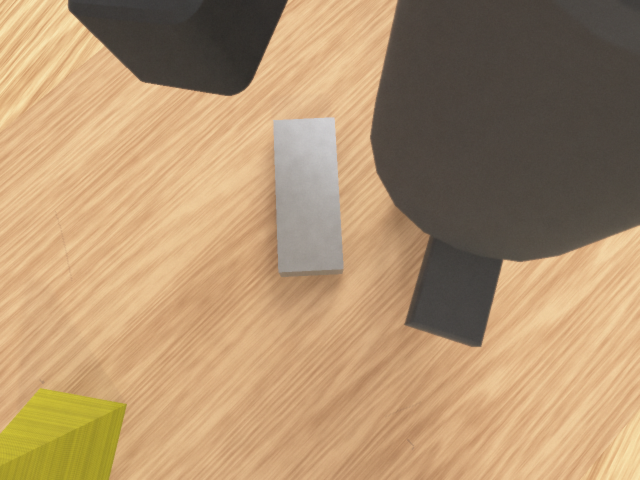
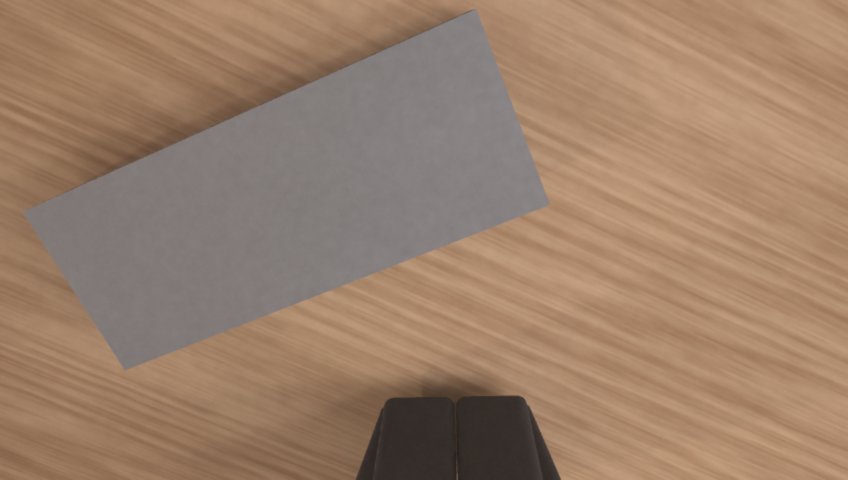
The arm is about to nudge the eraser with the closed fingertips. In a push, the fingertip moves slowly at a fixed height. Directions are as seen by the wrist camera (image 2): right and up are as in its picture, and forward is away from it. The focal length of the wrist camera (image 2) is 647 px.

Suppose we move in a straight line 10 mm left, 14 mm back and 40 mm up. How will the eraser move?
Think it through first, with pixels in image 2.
The push goes from [456, 456] to [377, 161].
In image 2, it goes mostly up.
The center of mass is at [294, 194].
The push's line passes right of the center of mass.
Pushing up, right of the center of mass, turns it counterclockwise.
Answer: It slides, and turns counterclockwise by about 35° (seen from above).
